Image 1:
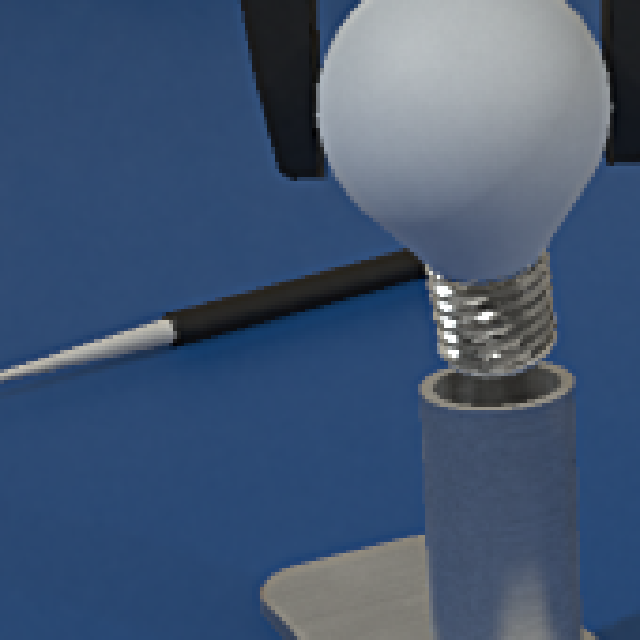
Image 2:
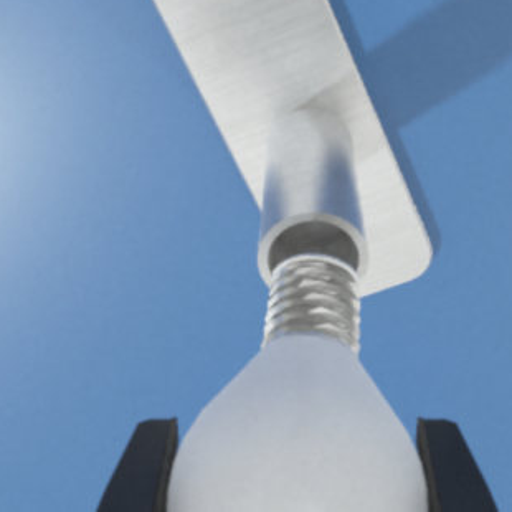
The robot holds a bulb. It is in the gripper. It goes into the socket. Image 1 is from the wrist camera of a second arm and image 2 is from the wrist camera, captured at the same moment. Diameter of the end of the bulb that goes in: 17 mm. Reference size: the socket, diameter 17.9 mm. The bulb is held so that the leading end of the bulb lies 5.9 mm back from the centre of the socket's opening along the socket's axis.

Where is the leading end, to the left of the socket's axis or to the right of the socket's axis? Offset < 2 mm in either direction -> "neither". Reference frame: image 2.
neither
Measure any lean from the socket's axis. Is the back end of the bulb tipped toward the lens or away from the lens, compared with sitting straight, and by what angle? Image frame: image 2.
Away from the lens, 17°
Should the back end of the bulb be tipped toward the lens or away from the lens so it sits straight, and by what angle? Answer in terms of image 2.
Toward the lens, 17°
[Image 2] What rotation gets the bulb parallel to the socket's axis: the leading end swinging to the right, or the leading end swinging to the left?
Left
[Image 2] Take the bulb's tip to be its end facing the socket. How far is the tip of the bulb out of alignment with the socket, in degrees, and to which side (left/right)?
6 degrees, right
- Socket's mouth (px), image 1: (497, 384)
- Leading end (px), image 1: (499, 344)
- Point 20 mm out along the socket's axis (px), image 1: (492, 248)
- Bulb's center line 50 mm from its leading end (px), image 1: (455, 33)
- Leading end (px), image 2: (316, 279)
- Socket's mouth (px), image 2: (313, 260)
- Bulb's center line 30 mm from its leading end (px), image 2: (302, 440)
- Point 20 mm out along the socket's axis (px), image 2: (315, 331)
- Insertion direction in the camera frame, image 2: [0.00, -0.37, 0.93]
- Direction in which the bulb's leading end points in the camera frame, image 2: [0.09, -0.63, 0.77]
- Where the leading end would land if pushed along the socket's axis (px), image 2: (315, 260)
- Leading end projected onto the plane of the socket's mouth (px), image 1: (500, 383)
